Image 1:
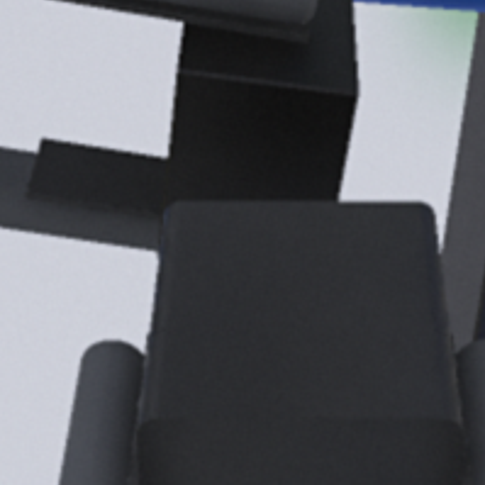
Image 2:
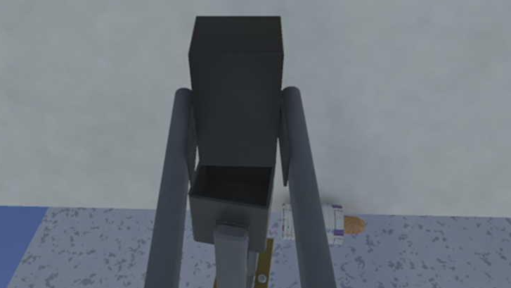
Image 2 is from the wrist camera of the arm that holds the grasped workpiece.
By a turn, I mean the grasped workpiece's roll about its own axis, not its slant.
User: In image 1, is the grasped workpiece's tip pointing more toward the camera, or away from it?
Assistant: Toward
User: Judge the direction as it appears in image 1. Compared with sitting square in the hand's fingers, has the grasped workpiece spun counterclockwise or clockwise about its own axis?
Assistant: Counterclockwise
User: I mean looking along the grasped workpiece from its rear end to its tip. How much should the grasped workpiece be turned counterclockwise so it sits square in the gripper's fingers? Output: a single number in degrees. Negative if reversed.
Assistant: 2
